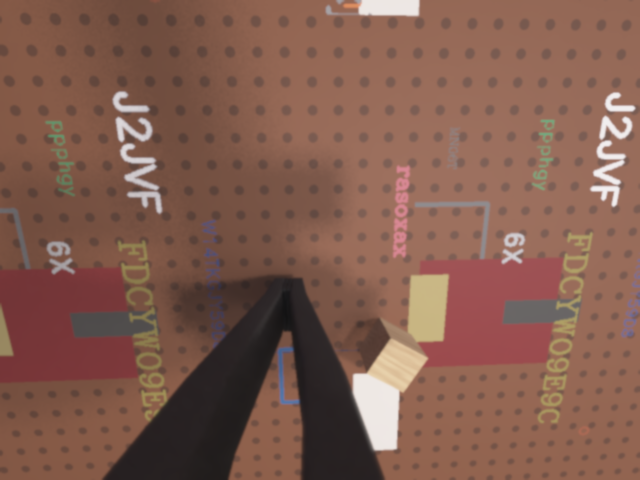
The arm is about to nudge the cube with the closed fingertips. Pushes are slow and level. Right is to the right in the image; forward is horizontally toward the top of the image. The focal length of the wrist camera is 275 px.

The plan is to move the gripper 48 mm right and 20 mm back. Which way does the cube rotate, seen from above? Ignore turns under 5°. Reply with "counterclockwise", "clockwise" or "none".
clockwise

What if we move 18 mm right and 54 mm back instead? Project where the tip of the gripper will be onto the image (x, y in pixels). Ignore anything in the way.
(325, 392)

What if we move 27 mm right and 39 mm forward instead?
(345, 217)

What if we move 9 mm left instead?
(270, 297)
